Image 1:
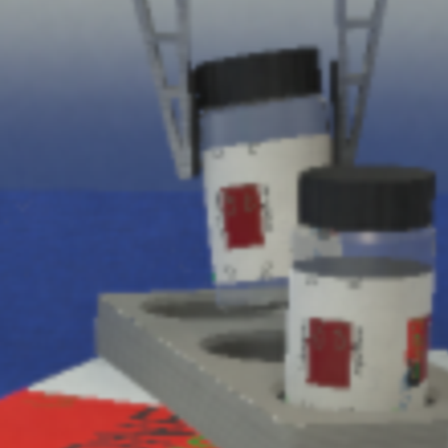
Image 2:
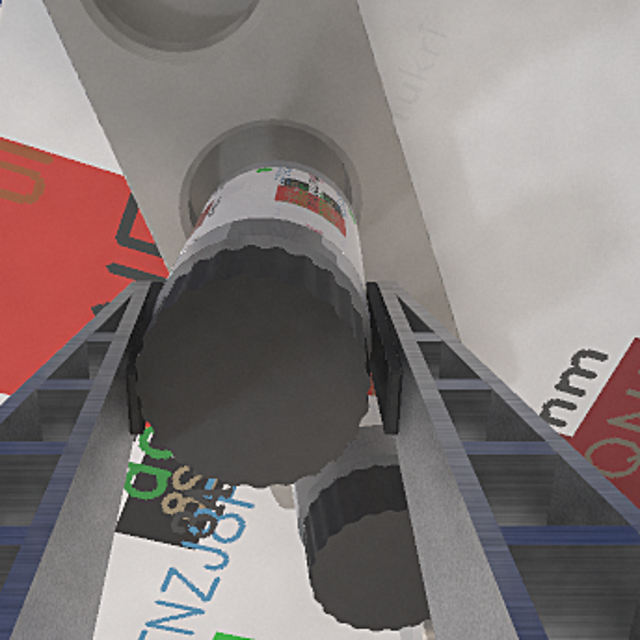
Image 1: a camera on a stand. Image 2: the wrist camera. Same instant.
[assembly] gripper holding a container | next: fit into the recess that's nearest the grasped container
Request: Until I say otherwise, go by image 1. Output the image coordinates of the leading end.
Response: (281, 305)
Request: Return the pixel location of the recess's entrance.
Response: (276, 345)
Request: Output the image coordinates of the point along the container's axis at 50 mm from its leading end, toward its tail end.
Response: (262, 117)
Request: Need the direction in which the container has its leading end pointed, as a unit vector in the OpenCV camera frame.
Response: [0.13, 0.99, 0.11]
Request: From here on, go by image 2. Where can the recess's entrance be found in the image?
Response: (271, 206)
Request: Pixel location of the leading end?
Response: (279, 234)
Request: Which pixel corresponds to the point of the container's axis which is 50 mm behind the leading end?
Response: (260, 334)
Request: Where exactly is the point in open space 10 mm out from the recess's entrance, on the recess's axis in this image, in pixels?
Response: (274, 225)
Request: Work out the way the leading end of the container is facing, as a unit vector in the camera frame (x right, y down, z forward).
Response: [0.07, -0.26, 0.96]
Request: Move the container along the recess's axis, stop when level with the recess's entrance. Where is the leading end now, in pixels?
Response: (274, 213)
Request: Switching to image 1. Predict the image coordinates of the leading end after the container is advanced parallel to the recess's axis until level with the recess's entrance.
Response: (279, 347)
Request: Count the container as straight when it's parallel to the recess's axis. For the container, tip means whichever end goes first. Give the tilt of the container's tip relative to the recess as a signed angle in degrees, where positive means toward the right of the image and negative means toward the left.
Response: +8°
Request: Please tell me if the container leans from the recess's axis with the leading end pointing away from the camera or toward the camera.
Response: Toward
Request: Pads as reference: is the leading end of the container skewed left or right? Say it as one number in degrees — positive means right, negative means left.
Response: 4
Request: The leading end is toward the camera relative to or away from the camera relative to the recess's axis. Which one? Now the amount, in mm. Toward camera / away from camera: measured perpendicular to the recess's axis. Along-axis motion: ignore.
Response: Toward, 2 mm
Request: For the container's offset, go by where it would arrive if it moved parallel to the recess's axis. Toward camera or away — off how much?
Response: 2 mm toward the camera.
